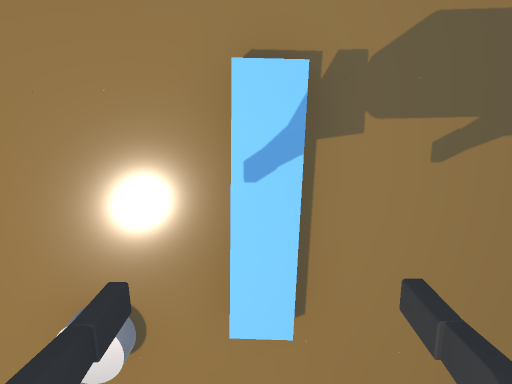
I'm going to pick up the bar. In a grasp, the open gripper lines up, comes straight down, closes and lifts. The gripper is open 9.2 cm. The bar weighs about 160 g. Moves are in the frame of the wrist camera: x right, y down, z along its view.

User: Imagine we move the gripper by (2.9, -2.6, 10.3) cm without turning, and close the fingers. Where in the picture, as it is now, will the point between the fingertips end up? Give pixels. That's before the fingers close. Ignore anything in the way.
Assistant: (305, 207)

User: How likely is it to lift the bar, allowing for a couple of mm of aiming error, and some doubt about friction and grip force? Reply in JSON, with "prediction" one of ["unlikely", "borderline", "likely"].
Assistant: {"prediction": "borderline"}
